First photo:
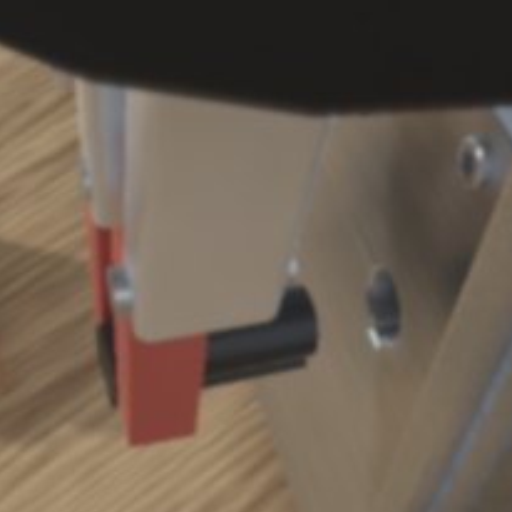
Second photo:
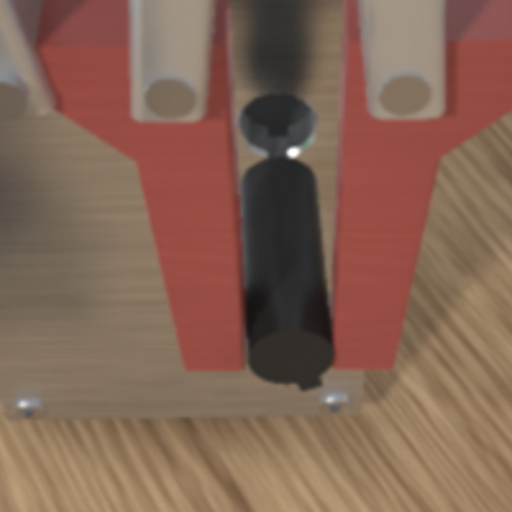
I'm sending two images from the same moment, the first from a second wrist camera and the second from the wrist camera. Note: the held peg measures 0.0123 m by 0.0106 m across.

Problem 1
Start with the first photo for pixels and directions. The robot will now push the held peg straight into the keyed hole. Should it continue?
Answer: No. Swing the held peg's tail end 2 degrees away from the camera, pivoting on its tip. Twist it 22 degrees clockwise, as seen from its tail end. Then guide it straight in.
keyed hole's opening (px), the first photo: [382, 306]
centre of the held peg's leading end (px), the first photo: [304, 320]
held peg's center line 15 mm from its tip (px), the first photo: [204, 341]
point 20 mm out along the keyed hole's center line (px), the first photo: [250, 330]
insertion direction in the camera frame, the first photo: [0.98, -0.19, 0.10]
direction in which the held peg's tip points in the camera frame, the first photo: [0.97, -0.21, 0.13]
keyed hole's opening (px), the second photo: [277, 126]
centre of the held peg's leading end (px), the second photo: [278, 186]
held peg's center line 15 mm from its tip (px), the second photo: [284, 268]
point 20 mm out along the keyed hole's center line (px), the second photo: [279, 230]
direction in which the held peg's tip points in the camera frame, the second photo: [-0.04, -0.83, 0.56]
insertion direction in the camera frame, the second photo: [0.00, -0.84, 0.55]
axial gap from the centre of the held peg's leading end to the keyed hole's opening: 12.0 mm
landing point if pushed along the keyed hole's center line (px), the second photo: [277, 125]
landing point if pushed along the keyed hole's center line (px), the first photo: [383, 306]

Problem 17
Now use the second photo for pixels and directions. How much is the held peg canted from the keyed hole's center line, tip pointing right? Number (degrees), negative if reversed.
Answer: -2
